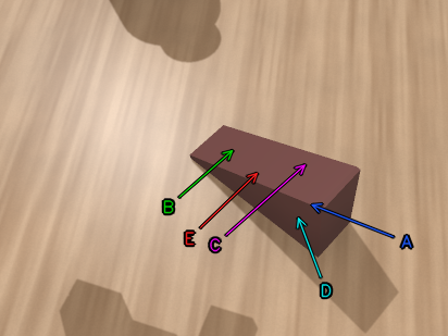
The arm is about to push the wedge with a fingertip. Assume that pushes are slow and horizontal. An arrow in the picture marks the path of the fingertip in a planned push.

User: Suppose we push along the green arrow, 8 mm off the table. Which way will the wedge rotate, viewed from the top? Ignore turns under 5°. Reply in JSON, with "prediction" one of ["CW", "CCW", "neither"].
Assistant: {"prediction": "CW"}
